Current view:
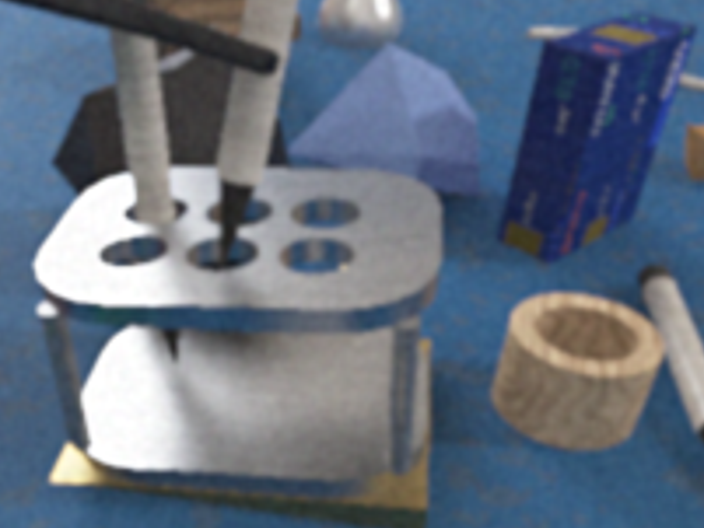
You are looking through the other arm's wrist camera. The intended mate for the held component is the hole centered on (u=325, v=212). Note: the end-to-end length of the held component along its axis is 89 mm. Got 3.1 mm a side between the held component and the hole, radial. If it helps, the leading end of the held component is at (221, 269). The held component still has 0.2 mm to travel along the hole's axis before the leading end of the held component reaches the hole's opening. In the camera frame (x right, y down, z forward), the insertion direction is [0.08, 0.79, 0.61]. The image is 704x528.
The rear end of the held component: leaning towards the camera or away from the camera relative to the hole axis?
away

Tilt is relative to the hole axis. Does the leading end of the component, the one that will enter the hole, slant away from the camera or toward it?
toward

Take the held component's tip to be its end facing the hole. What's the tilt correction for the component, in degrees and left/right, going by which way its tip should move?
14.4° right

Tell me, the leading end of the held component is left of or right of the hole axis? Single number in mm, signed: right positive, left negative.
-21

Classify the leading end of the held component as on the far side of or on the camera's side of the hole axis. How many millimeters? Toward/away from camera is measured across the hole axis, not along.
camera's side, 22 mm

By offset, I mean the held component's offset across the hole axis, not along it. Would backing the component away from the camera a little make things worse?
No

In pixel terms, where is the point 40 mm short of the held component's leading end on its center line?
(264, 43)

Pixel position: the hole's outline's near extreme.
(328, 228)

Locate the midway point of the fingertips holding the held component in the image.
(271, 63)

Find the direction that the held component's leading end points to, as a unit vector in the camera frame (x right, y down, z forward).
[-0.18, 0.89, 0.41]

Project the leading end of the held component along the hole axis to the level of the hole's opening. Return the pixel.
(221, 270)

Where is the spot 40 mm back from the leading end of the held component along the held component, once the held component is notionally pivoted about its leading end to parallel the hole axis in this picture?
(202, 49)
